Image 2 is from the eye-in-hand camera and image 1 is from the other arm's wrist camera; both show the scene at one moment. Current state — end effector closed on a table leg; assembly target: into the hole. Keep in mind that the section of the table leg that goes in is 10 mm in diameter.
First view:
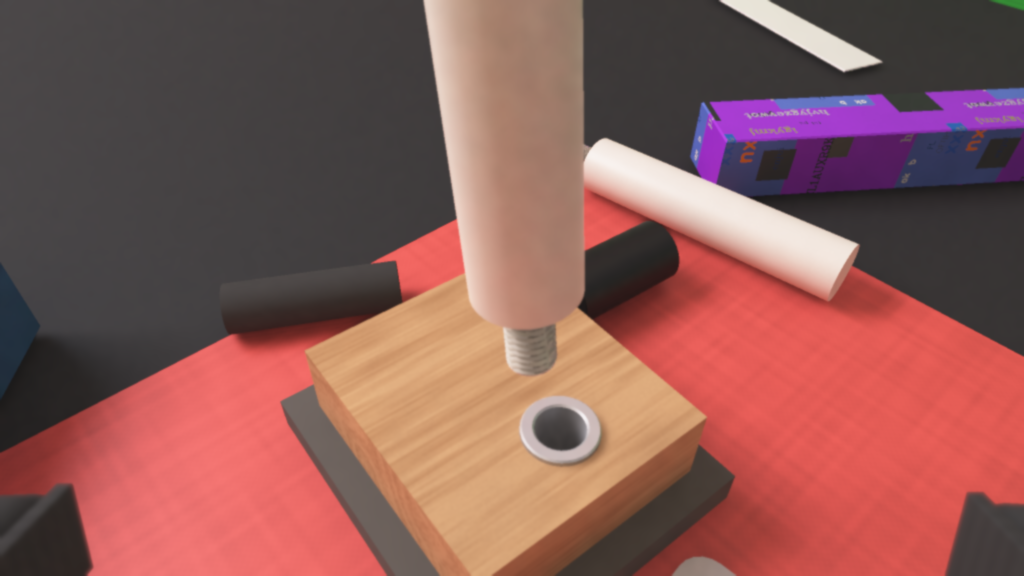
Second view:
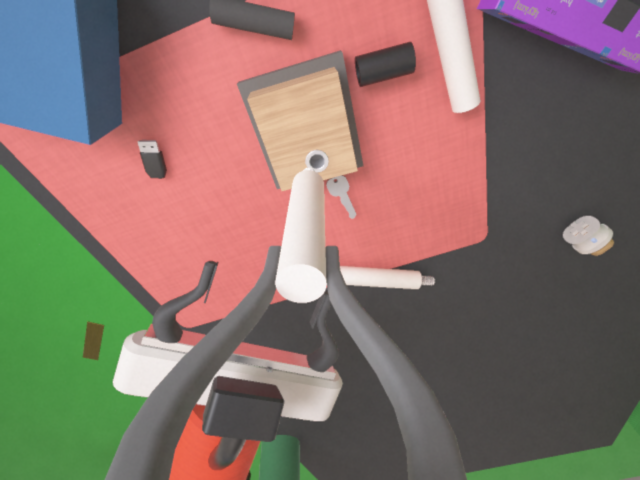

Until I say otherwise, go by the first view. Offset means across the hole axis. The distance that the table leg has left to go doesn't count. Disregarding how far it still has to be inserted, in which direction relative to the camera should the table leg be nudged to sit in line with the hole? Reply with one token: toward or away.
away
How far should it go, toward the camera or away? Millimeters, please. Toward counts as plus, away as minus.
-2.4 mm
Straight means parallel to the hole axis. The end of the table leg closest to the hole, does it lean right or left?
It leans right.
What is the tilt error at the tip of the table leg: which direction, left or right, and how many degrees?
Right, 5°
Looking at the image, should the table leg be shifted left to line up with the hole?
No
